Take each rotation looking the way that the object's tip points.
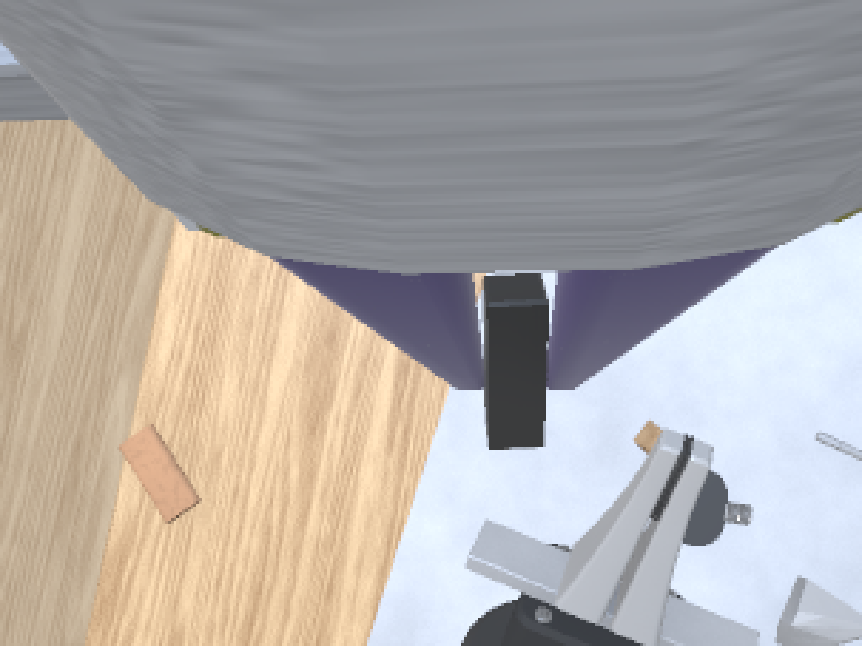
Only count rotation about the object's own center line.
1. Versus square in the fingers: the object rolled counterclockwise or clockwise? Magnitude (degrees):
Counterclockwise, 6 degrees
